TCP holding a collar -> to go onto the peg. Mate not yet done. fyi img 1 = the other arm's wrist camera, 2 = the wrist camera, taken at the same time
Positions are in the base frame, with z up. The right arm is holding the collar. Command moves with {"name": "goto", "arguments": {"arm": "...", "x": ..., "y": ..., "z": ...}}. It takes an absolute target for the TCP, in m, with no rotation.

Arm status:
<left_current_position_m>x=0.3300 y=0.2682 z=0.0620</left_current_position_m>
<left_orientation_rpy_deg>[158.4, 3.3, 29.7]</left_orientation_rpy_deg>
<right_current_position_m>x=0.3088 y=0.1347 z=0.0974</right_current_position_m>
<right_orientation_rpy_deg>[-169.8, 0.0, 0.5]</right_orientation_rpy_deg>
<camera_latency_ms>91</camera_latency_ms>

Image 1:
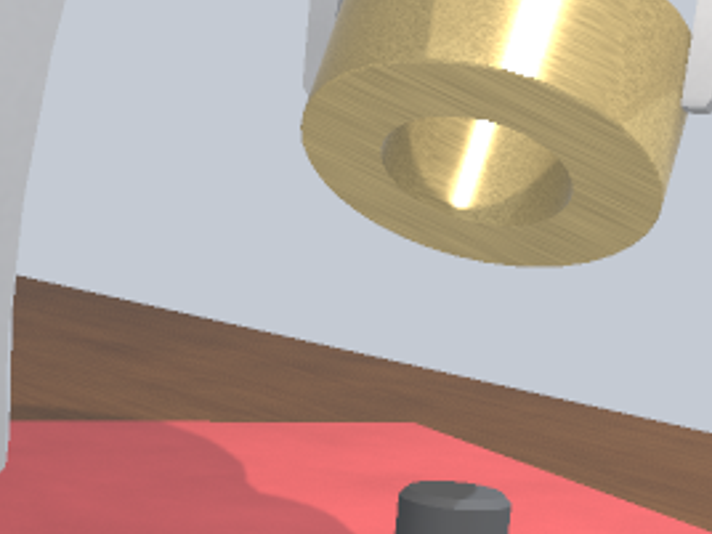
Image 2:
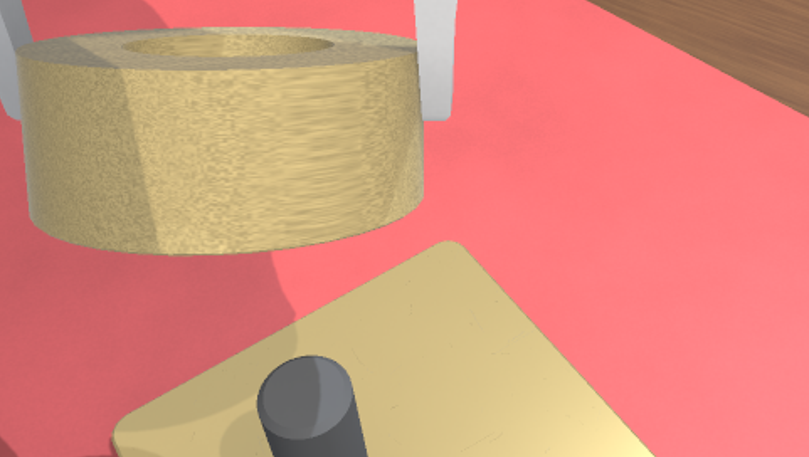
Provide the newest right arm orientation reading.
[-169.8, 0.0, 0.5]

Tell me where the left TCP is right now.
x=0.3300 y=0.2682 z=0.0620

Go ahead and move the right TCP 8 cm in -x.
{"name": "goto", "arguments": {"arm": "right", "x": 0.2288, "y": 0.1347, "z": 0.0974}}
